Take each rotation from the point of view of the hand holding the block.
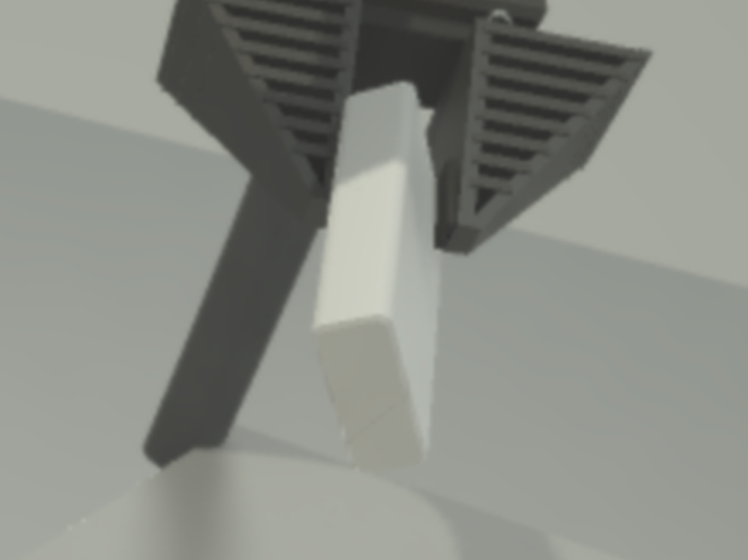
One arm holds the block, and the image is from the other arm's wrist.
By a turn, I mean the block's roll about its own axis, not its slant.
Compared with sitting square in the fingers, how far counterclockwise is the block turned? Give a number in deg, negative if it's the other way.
-31
